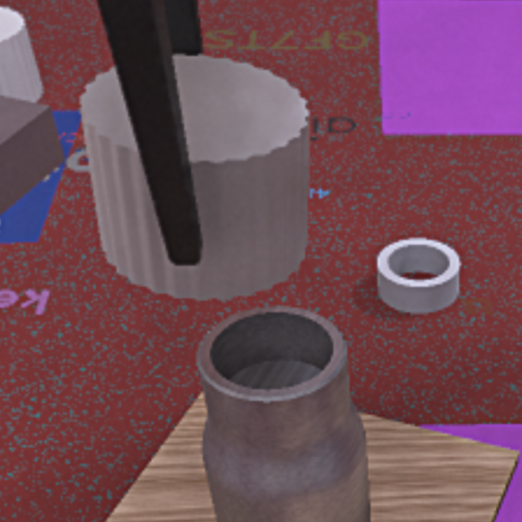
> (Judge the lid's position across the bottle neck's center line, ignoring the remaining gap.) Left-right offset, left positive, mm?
9 mm
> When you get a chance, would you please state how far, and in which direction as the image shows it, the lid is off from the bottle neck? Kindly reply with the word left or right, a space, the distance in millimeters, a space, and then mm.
left 9 mm
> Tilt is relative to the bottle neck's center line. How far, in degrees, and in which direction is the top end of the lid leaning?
5° to the right
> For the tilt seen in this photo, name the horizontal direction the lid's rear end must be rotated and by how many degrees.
Left, 5°
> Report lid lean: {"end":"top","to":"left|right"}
{"end":"top","to":"right"}
